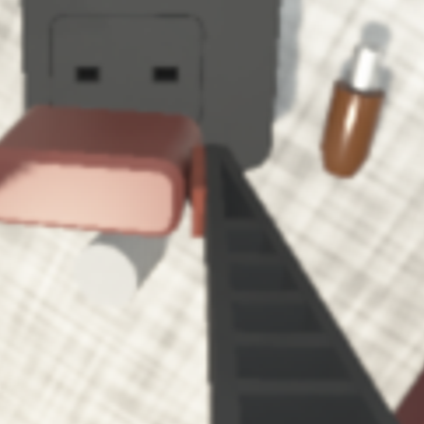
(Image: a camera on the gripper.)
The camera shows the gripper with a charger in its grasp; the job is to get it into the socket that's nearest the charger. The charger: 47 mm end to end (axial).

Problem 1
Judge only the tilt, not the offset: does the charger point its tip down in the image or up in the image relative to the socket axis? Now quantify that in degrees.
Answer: 0°
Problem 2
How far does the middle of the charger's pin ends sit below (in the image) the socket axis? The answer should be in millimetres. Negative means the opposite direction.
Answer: -2.1
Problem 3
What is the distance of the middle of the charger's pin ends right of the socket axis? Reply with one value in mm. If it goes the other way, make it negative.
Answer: +0.4
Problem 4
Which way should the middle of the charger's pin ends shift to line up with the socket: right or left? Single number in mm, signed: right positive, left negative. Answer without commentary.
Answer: -0.4
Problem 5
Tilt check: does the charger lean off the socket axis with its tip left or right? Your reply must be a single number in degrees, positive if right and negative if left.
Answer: +11
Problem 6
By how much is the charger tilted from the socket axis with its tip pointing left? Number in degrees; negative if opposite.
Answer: -11
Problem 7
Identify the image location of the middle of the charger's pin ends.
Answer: [126, 117]
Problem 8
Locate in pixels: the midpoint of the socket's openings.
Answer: [126, 74]
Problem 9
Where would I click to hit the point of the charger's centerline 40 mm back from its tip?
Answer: [85, 181]
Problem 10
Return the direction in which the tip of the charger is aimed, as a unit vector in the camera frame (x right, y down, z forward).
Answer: [0.15, -0.37, 0.92]
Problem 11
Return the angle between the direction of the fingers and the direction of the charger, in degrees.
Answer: 14°
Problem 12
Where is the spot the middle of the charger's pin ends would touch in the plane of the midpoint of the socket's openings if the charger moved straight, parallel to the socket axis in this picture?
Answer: [127, 66]
